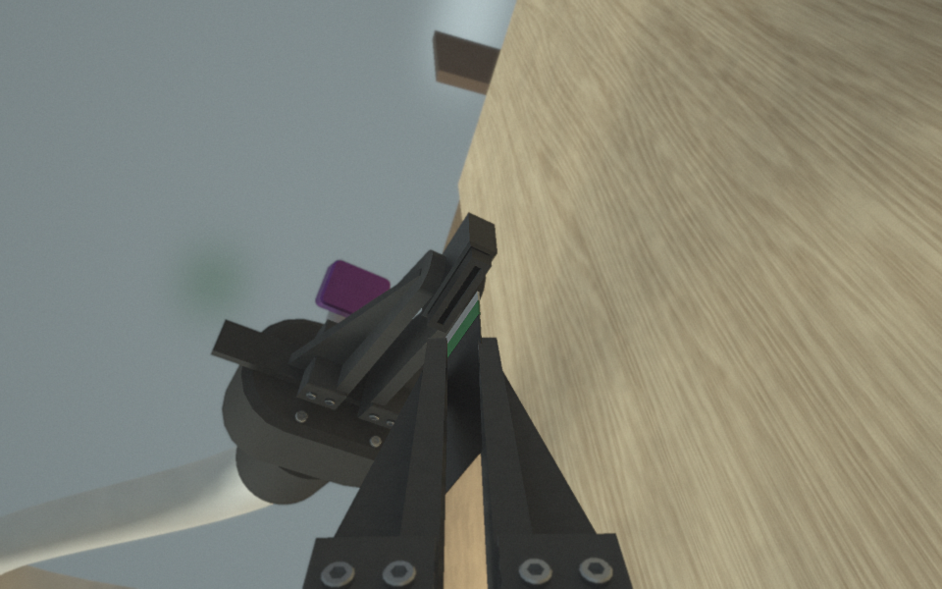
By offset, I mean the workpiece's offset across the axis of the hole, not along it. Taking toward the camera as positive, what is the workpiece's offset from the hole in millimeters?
4.3 mm

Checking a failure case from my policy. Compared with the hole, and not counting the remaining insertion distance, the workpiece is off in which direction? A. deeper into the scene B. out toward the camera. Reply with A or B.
B

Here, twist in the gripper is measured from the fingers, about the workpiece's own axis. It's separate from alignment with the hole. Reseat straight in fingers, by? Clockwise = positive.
-29°
